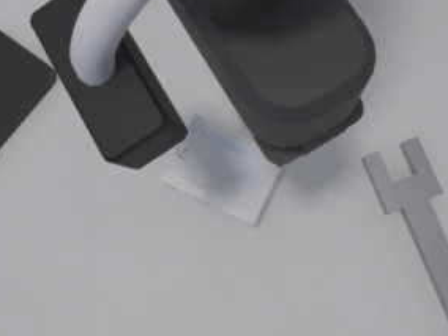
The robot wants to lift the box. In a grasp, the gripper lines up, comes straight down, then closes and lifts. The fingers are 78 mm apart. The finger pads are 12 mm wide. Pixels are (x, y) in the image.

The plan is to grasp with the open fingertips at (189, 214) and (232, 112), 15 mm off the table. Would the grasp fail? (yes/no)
no
